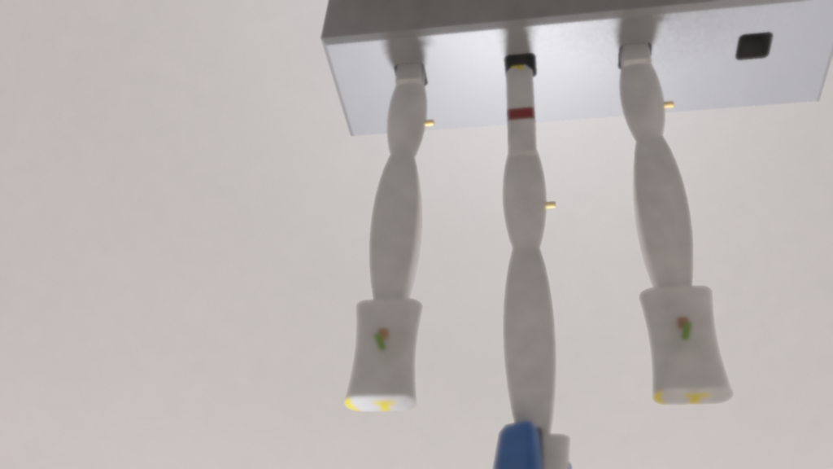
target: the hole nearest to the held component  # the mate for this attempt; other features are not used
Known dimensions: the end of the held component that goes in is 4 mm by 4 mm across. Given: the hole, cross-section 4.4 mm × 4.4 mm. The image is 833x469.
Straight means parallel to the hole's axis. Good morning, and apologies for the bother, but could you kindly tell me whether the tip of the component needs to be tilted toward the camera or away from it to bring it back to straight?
Away
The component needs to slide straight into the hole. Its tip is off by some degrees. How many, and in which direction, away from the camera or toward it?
6 degrees, toward the camera.
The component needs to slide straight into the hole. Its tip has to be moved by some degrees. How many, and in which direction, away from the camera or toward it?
6 degrees, away from the camera.
